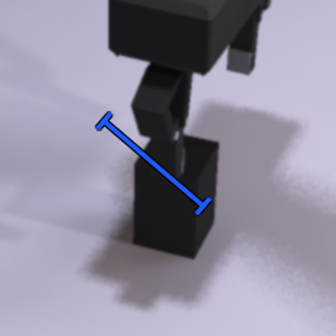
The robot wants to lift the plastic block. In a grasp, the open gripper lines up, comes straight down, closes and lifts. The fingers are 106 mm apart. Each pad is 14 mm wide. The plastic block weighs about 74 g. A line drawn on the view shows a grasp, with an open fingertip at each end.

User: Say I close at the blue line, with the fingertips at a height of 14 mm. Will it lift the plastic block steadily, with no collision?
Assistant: No.
